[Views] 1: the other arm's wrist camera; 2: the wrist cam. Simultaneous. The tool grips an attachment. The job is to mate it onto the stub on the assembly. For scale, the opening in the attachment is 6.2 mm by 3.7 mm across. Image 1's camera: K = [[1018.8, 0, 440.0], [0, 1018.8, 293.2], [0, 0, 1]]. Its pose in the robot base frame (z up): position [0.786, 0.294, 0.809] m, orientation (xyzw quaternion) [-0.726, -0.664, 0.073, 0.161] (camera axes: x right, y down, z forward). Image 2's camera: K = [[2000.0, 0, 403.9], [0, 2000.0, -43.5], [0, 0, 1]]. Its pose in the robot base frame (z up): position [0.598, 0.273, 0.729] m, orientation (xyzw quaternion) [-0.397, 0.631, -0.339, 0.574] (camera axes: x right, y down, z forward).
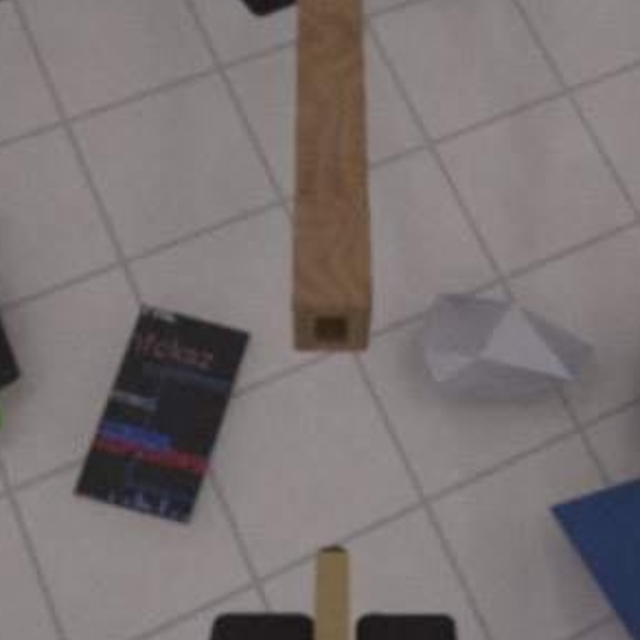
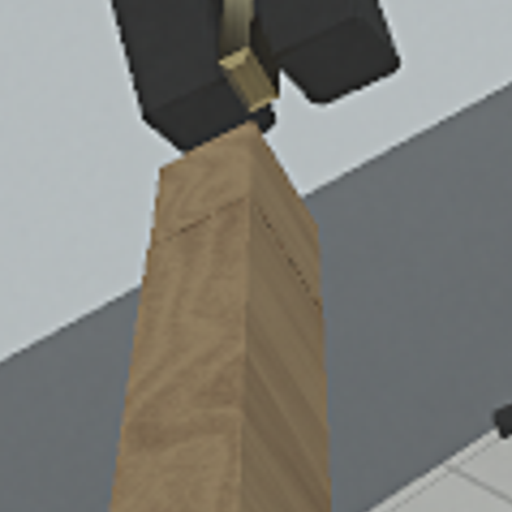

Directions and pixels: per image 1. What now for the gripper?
It's lined up and straight, so guide it straight on.
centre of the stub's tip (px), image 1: (331, 552)
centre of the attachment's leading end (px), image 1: (331, 329)
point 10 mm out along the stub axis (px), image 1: (331, 456)
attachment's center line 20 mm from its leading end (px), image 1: (330, 184)
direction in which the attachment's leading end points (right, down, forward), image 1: [0.06, 0.86, -0.51]
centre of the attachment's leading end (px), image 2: (239, 199)
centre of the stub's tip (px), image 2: (248, 83)
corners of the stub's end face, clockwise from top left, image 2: (229, 69), (245, 61), (267, 97), (251, 105)
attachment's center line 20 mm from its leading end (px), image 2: (234, 322)
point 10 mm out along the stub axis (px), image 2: (245, 126)
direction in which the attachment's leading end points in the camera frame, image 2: [-0.06, -0.31, 0.95]
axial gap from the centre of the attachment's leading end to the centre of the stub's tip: 2.49 cm
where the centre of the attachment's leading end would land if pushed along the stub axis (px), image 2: (247, 82)
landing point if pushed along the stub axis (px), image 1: (331, 551)
